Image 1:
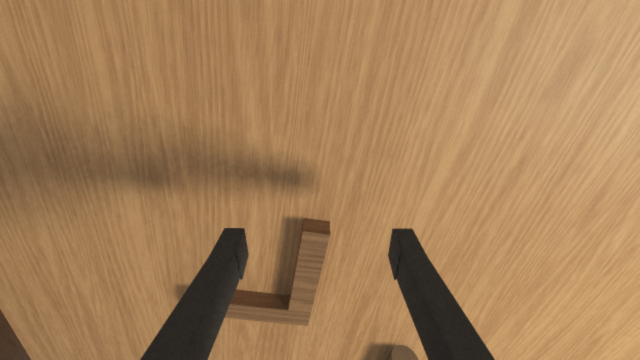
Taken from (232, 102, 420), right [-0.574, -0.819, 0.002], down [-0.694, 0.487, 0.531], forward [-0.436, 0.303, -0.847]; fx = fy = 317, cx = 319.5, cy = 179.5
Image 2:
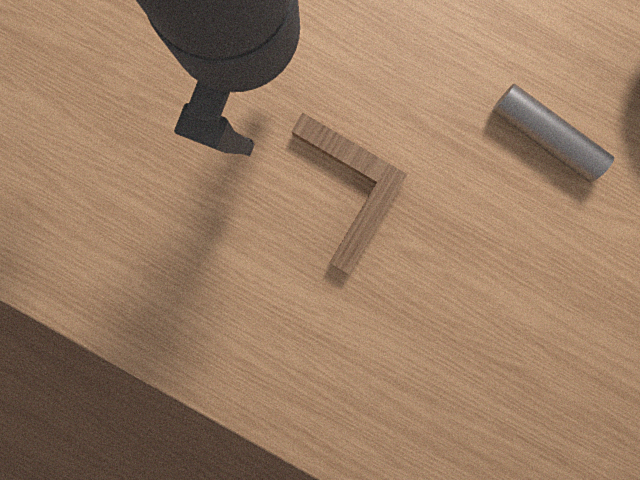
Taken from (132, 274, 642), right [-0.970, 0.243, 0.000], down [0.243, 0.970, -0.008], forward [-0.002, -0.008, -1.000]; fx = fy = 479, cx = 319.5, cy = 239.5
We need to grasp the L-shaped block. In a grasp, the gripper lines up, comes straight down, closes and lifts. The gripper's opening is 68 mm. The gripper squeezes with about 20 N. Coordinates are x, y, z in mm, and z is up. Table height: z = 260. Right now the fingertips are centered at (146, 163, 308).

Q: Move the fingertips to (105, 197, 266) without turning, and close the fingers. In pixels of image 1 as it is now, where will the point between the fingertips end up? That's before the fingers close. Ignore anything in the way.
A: (312, 256)

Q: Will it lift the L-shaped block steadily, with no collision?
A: Yes

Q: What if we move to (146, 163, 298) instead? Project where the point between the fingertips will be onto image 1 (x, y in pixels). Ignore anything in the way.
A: (318, 227)

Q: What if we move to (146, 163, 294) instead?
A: (318, 223)

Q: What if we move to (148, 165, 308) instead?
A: (312, 240)

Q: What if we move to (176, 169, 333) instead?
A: (258, 246)

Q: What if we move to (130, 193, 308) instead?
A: (289, 285)

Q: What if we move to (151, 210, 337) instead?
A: (223, 327)

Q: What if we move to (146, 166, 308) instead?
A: (313, 244)
